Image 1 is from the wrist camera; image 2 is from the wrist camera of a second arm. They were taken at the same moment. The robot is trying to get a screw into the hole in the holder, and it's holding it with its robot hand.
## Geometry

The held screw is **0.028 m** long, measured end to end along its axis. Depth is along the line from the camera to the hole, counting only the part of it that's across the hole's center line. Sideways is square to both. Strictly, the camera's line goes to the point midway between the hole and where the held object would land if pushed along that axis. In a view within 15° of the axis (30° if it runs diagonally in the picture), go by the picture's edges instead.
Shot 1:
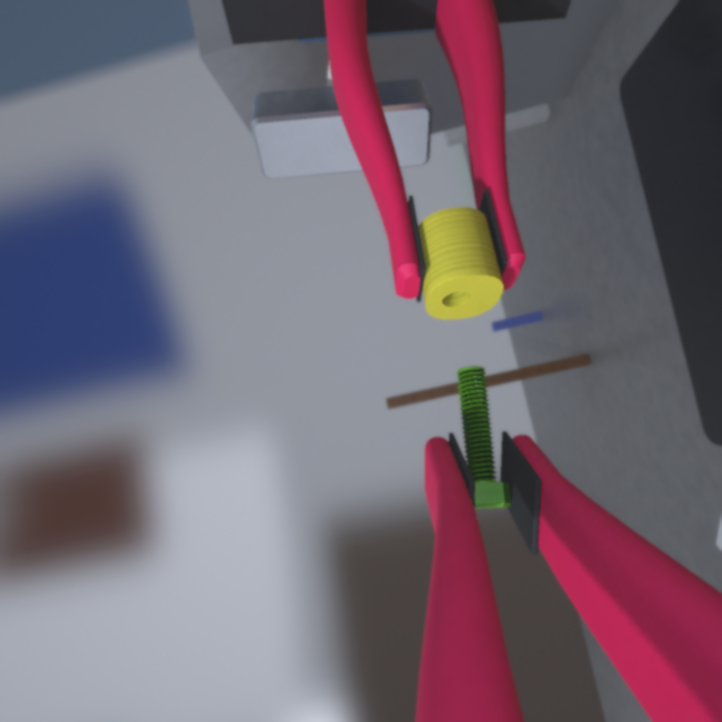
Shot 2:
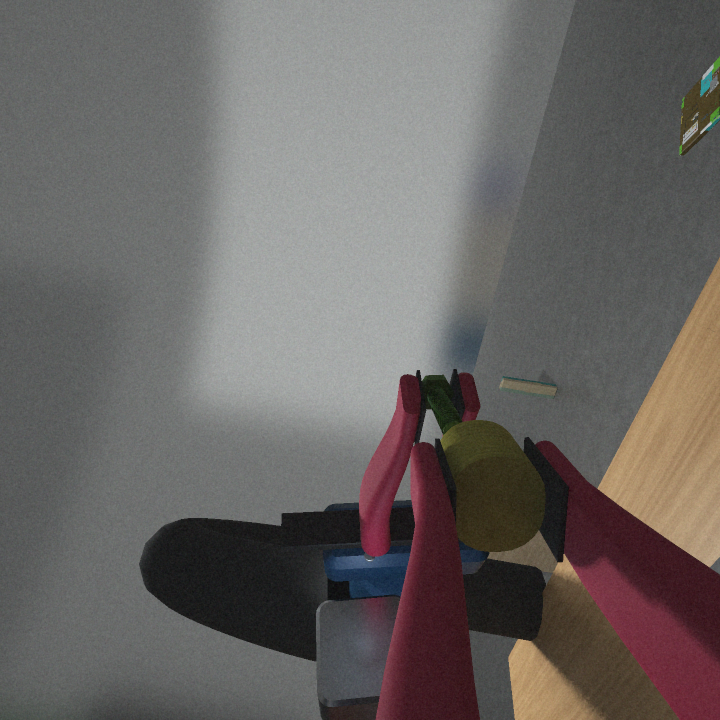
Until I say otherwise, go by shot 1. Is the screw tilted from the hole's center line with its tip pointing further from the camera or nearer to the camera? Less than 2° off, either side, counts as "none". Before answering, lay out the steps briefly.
Tip at [470, 370]
20 mm back along its center line: [480, 467]
If it were straight, that would be at [490, 464]
The difference has a component of 1.8 px further from the camera
At about 0.99 px/mm, that's 1.8 / 0.99 = 1.8 mm
Its back end leans asin(1.8 / 20) = 5° that way, so its tip points nearer to the camera
Answer: nearer
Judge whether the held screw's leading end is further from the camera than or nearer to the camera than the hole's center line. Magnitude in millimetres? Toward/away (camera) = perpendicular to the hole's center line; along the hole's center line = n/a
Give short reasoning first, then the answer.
Shot 1: tip at [470, 370], hole at [456, 299]
Shot 2: tip at [454, 432], hole at [467, 462]
Let g be the gap along the axis, d the offset away from shot 1's camera, and s the offset to the right in shot 1
s ≈ 0.0 mm
In shot 1 it looks 15.1 mm out along the axis: 0.87 g + 0.49 d = 15.1
In shot 2 it looks 0.0 mm across the axis (right is positive): 0.61 d + 0.8 s = 0.0
Solving: g = 17.4 mm, d = 0.0 mm
Answer: 0.0 mm
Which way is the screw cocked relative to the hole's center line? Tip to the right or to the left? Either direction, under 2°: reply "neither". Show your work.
Tip at [470, 370]
20 mm back along its center line: [480, 467]
If it were straight, that would be at [490, 464]
The difference has a component of 9.8 px to the left
At about 5.24 px/mm, that's 9.8 / 5.24 = 1.9 mm
Its back end leans asin(1.9 / 20) = 5° that way, so its tip points to the right
Answer: right
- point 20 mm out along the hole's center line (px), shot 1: [473, 381]
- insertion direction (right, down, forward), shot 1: [-0.10, -0.90, 0.42]
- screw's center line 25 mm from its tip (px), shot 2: [435, 392]
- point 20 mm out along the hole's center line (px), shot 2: [453, 427]
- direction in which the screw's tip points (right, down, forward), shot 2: [0.06, 0.32, -0.94]
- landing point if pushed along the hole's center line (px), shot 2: [467, 462]
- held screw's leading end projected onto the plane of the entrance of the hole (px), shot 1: [456, 299]
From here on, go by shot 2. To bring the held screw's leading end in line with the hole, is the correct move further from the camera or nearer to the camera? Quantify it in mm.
nearer, 0.1 mm
